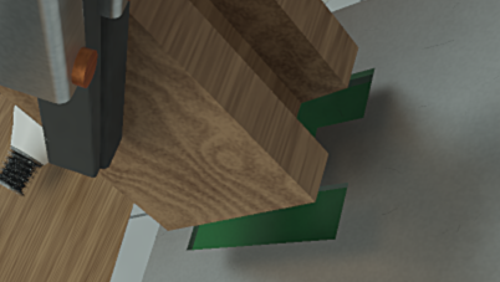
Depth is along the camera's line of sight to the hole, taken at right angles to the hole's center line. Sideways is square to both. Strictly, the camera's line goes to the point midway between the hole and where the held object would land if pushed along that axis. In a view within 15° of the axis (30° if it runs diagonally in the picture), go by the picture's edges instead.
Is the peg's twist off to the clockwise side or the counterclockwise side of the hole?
counterclockwise
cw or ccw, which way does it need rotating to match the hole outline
cw
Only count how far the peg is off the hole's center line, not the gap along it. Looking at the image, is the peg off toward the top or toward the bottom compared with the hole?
It's off toward the top of the image.
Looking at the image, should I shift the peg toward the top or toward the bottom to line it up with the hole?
Shift it toward the bottom of the image.
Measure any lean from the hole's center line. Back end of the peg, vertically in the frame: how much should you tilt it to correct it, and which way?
4°, down
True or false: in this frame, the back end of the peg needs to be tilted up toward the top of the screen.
False
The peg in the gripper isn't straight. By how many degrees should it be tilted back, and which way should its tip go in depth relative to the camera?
5°, tip away from the camera
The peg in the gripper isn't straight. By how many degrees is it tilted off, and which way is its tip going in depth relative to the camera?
5°, tip toward the camera
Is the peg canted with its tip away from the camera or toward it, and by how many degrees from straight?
Tip toward the camera, 5°
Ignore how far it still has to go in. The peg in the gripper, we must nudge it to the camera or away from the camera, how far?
Away from the camera, 1.7 mm.
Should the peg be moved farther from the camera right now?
Yes
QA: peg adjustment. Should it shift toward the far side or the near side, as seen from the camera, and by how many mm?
Far side, 1.7 mm
